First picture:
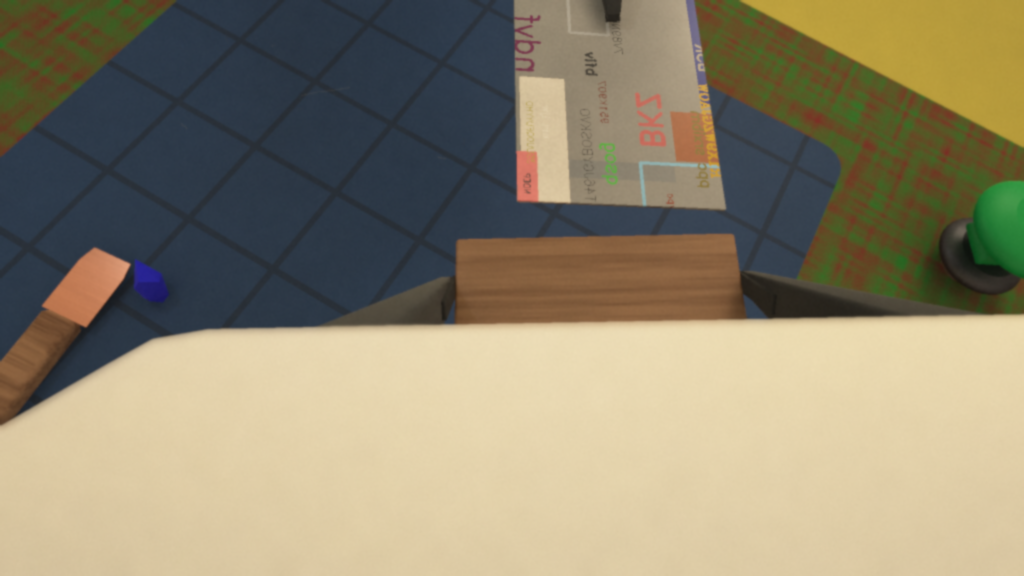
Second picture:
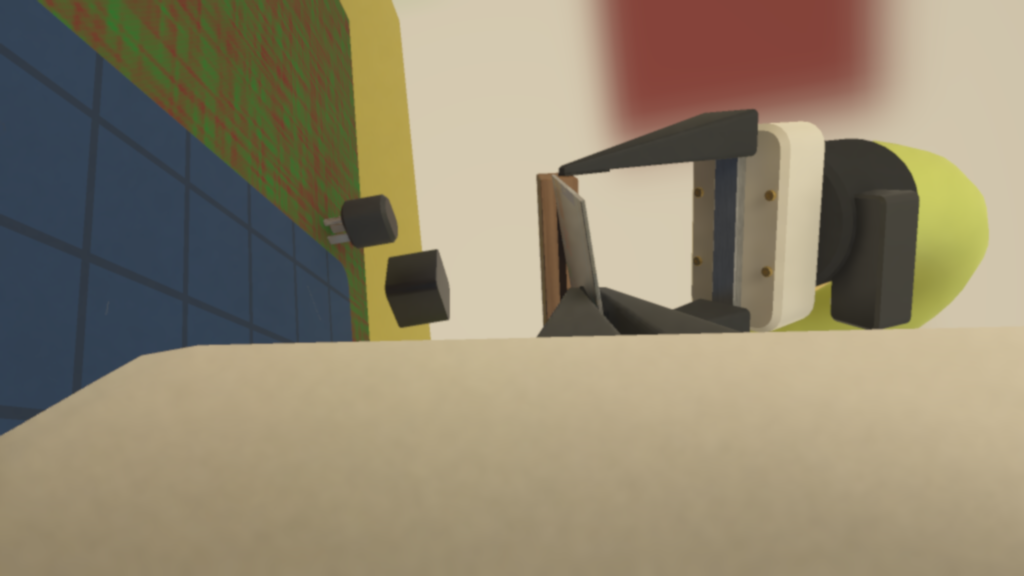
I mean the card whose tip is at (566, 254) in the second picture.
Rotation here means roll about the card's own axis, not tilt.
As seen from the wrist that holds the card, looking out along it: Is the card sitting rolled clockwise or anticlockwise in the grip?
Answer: anticlockwise
